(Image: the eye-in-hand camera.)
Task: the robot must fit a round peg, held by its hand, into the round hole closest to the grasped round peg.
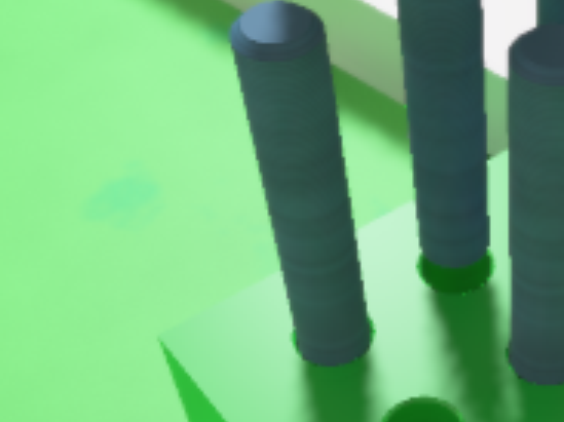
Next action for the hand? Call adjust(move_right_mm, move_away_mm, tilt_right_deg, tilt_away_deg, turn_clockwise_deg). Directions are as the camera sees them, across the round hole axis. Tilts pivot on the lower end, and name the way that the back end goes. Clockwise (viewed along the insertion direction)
adjust(0.0, 0.1, 0, 0, 0)
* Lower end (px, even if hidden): [454, 247]
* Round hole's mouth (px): [456, 264]
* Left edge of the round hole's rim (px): [419, 266]
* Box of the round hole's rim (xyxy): [419, 238, 492, 291]
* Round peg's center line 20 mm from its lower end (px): [447, 122]
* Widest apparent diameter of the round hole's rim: 72 px
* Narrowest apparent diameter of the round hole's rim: 53 px
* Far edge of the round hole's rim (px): [454, 238]
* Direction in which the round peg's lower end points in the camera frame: [-0.04, 0.63, 0.77]
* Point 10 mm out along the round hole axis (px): [452, 207]
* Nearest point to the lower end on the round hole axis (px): [454, 247]
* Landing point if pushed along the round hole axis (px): [456, 265]
